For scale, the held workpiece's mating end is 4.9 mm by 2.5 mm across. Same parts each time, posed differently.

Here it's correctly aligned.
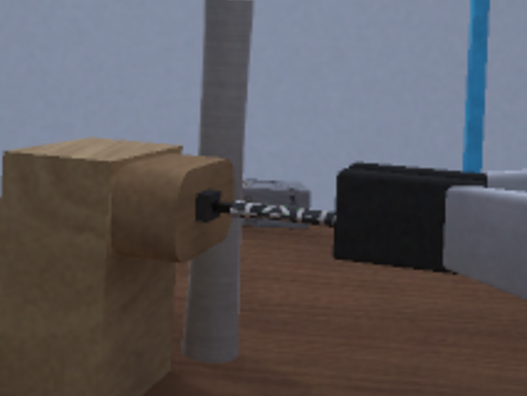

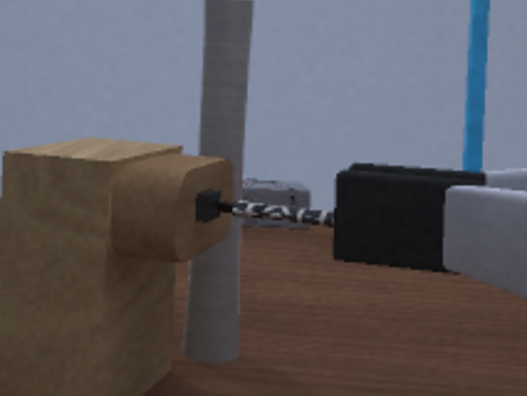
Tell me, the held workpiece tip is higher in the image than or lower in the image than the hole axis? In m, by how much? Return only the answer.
Higher, 0.0002 m
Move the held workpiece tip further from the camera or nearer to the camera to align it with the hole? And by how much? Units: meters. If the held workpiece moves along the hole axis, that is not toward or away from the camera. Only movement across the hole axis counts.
Nearer, 0.0031 m
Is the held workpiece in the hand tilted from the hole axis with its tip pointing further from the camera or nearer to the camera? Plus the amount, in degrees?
Further, 3°

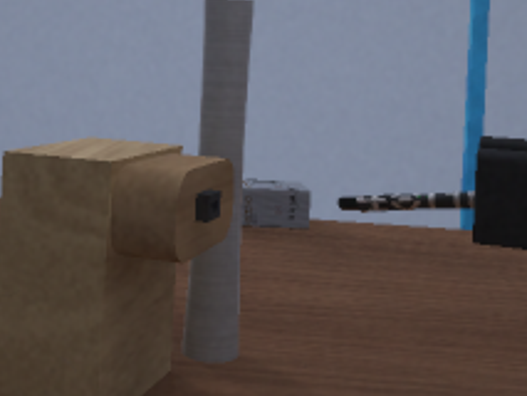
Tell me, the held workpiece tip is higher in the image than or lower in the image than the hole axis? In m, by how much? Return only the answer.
Higher, 0.0038 m
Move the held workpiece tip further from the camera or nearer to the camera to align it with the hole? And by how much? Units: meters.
Nearer, 0.0001 m
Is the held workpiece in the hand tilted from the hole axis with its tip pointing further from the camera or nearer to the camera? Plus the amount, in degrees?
Further, 2°

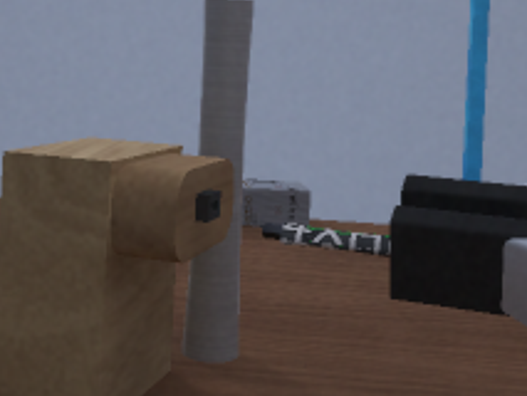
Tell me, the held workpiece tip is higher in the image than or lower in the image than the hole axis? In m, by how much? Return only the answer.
Lower, 0.0047 m
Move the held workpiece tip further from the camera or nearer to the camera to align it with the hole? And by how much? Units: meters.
Further, 0.0004 m
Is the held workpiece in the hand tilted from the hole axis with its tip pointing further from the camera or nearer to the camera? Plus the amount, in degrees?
Nearer, 5°

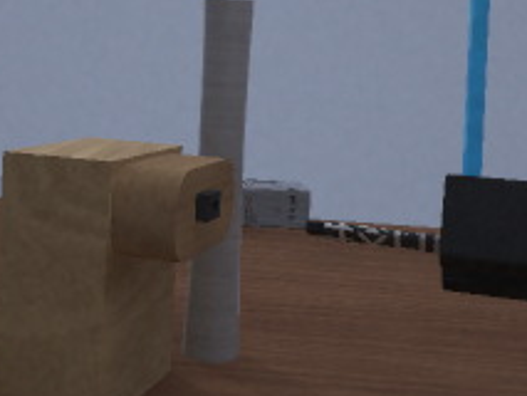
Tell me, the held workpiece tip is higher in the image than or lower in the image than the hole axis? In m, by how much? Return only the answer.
Lower, 0.0028 m
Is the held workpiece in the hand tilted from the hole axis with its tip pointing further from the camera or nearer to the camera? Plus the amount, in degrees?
0°

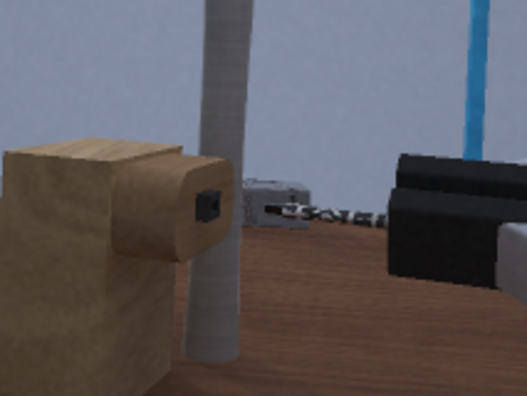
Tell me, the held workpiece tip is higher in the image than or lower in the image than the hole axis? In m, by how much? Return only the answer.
Higher, 0.0010 m
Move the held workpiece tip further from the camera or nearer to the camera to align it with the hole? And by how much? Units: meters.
Nearer, 0.0078 m
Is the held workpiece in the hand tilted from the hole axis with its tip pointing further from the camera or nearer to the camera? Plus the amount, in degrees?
0°

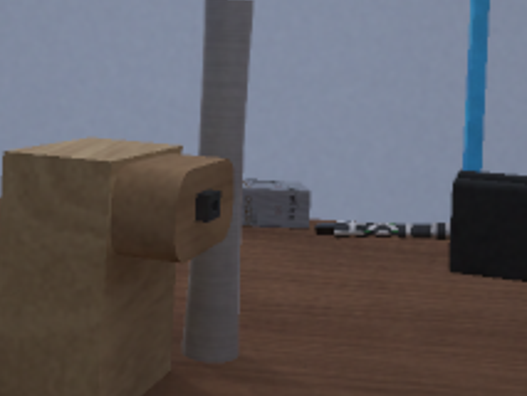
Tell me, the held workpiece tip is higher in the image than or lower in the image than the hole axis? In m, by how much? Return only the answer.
Lower, 0.0029 m
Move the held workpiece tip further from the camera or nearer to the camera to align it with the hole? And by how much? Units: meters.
Further, 0.0007 m
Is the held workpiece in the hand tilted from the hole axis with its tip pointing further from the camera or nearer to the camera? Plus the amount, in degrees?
Nearer, 1°

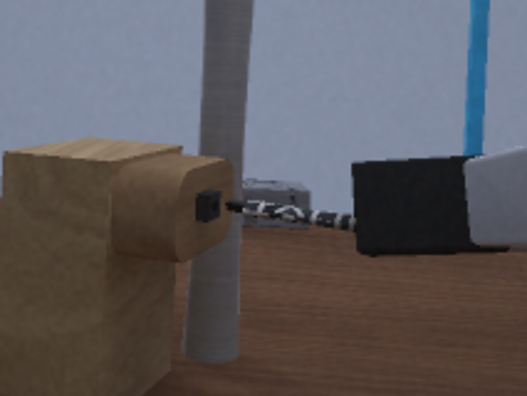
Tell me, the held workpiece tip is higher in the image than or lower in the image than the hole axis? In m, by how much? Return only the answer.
Higher, 0.0007 m
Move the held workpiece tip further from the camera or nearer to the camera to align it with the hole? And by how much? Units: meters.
Further, 0.0053 m
